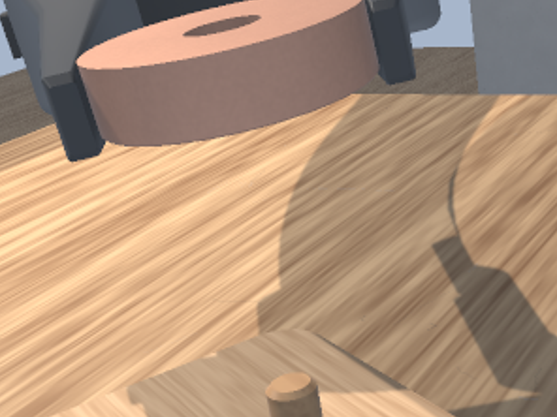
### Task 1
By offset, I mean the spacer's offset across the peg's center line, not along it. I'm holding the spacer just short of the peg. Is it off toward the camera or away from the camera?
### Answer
It's off away from the camera.

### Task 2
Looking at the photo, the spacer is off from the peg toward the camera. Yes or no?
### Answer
No

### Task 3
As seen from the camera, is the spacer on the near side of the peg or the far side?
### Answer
far

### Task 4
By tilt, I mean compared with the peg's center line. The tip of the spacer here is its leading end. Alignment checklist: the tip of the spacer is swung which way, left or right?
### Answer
right

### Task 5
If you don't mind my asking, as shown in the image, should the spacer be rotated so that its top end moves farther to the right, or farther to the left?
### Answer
Its top end should move 5° farther to the right.
